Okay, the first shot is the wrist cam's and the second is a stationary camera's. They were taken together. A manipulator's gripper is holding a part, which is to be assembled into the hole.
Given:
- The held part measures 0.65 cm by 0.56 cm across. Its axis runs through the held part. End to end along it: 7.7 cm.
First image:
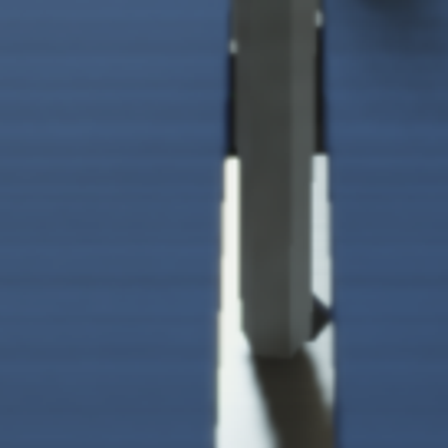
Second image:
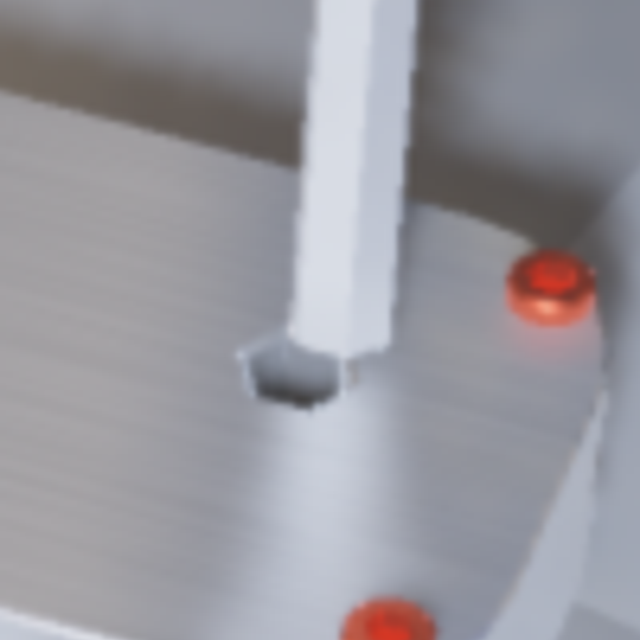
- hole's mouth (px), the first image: (292,317)
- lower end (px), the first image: (274,335)
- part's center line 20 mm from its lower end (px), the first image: (275,159)
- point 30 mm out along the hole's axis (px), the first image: (277,17)
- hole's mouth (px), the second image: (299,367)
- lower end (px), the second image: (339,334)
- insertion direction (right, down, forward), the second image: [-0.07, 0.79, 0.61]
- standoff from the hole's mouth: 0.6 mm
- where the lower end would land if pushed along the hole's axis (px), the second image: (339,341)
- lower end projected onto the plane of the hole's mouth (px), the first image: (275,340)

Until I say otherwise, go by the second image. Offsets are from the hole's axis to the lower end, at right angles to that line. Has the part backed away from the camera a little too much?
Yes

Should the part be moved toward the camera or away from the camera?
toward the camera

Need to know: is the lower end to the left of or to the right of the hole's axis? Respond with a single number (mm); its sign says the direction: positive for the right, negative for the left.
2.3

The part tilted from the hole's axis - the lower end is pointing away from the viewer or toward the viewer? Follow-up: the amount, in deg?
toward, 10 degrees

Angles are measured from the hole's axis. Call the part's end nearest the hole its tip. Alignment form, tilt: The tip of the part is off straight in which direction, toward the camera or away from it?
The tip is off straight by 10° toward the camera.

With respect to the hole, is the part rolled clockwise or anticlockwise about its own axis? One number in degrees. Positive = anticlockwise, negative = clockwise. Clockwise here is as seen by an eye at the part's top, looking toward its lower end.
-6

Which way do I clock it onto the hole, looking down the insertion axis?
Counterclockwise
